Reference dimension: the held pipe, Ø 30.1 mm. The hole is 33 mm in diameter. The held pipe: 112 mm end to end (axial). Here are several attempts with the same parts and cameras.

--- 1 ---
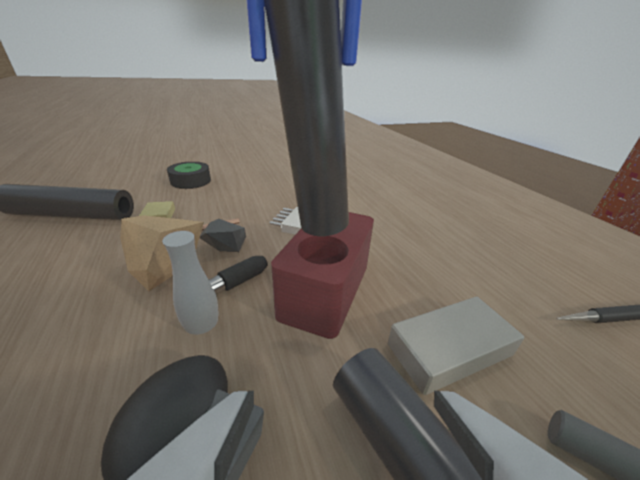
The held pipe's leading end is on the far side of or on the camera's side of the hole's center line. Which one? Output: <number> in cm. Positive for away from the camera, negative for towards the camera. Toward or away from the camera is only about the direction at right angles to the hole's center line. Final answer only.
0.24

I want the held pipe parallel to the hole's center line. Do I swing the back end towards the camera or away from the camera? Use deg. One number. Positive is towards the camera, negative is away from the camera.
-3

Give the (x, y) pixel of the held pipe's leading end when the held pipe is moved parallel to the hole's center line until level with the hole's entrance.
[323, 246]

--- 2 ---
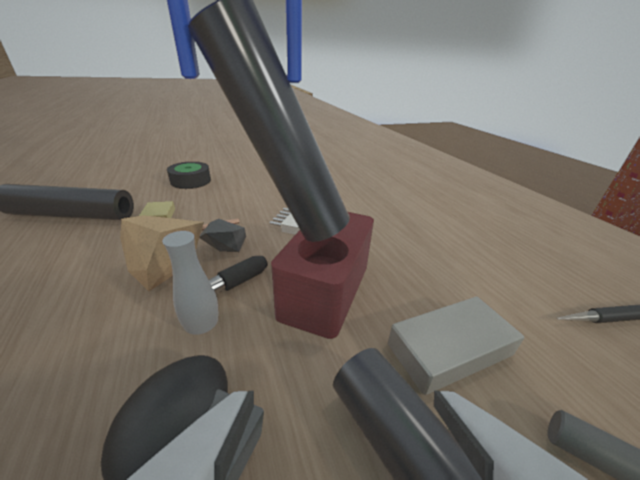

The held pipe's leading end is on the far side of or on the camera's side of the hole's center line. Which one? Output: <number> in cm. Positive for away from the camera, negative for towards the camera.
-0.24

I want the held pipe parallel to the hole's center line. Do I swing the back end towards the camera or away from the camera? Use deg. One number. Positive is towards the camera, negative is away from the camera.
2

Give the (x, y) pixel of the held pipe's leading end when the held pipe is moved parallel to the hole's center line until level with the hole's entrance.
[325, 251]
